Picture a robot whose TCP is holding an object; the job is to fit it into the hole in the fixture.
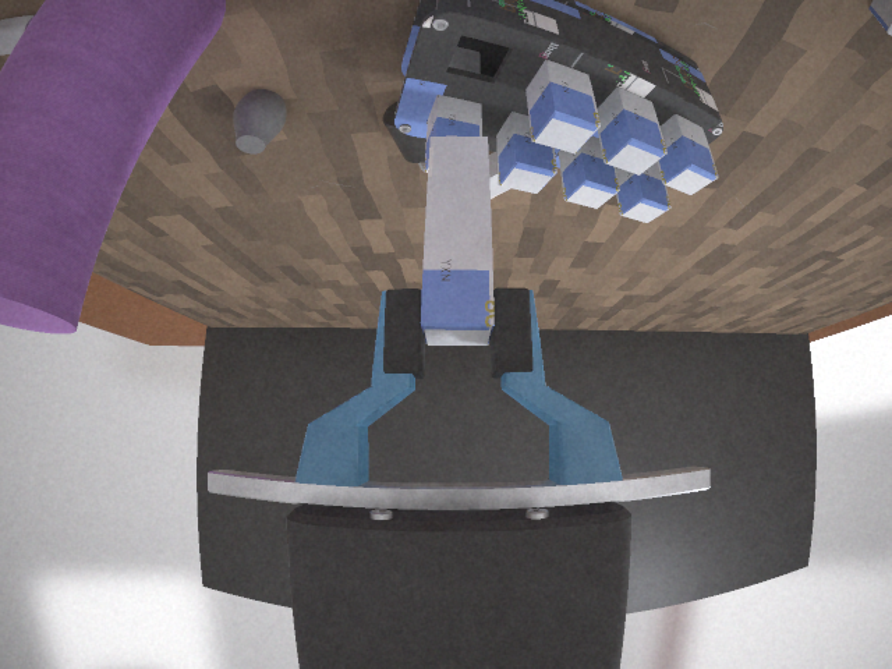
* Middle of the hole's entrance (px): [478, 60]
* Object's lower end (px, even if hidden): [459, 153]
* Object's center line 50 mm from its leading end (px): [457, 295]
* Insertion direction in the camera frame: [0.01, -0.98, 0.21]
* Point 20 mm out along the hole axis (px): [479, 98]
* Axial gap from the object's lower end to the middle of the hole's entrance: 34.9 mm
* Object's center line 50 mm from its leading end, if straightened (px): [457, 301]
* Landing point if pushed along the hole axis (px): [459, 82]
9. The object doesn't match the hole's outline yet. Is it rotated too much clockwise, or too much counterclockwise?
It's rotated too much counterclockwise.
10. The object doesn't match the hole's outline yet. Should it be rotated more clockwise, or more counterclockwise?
It should be rotated more clockwise.
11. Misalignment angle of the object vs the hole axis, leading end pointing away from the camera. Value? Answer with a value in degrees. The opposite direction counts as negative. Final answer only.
5.0
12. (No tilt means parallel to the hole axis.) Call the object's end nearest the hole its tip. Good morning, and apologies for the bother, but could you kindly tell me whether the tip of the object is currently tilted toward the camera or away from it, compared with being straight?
Away
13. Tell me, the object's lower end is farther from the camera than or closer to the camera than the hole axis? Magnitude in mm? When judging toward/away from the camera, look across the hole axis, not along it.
Farther, 10.8 mm
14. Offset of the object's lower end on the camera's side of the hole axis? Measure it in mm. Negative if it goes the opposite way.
-10.8
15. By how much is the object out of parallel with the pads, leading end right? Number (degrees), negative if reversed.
0.9
